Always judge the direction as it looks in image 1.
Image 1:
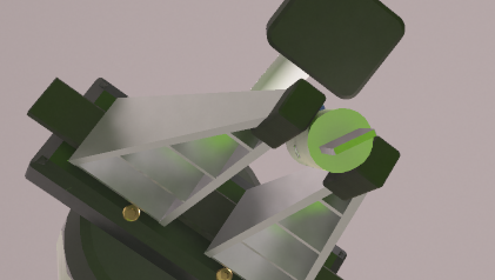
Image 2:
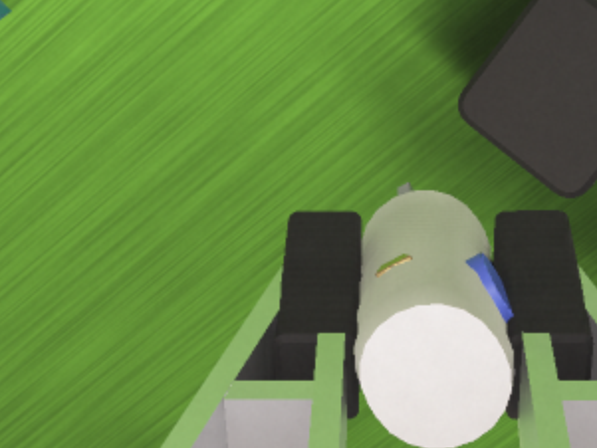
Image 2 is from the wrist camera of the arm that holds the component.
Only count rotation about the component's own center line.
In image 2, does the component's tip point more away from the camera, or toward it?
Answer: away
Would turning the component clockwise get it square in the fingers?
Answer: no
